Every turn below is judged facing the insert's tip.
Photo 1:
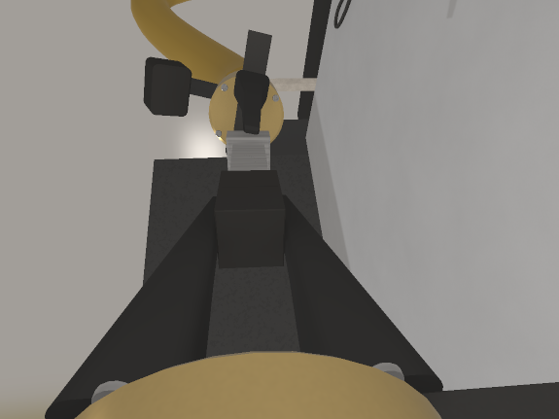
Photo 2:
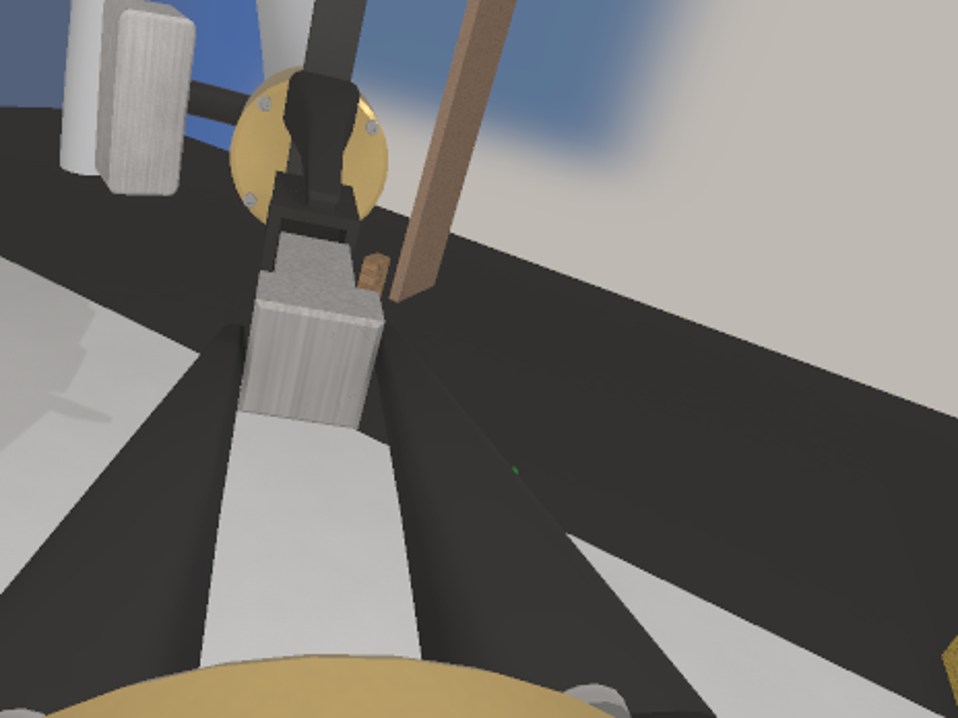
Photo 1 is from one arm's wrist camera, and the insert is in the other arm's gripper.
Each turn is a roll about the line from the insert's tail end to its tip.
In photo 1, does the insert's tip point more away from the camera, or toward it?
Toward
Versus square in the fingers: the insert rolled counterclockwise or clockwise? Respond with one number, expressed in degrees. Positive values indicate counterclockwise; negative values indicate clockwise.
11
